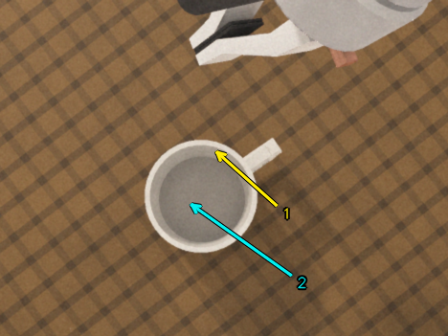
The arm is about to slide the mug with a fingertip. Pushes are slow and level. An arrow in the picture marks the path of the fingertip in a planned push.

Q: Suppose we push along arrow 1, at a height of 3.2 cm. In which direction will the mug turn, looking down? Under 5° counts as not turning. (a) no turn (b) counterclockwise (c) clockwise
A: b
